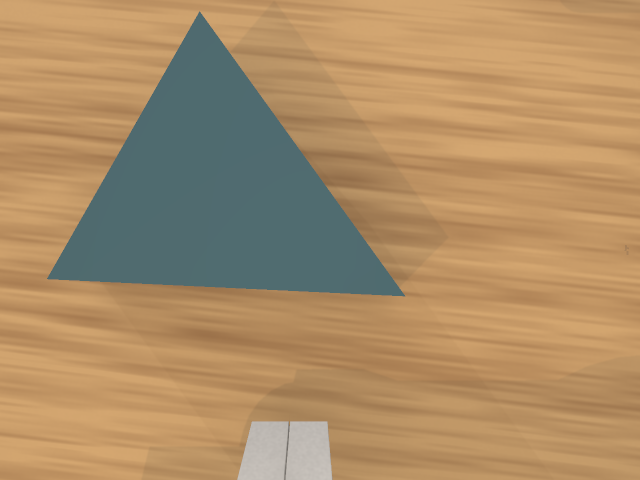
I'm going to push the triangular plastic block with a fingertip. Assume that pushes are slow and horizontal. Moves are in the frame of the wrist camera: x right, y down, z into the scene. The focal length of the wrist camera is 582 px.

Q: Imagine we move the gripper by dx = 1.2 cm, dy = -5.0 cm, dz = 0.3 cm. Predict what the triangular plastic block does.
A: It slides, and turns counterclockwise by about 35° (seen from above).

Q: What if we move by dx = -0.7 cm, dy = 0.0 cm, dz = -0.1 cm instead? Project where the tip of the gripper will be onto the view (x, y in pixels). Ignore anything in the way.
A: (256, 452)
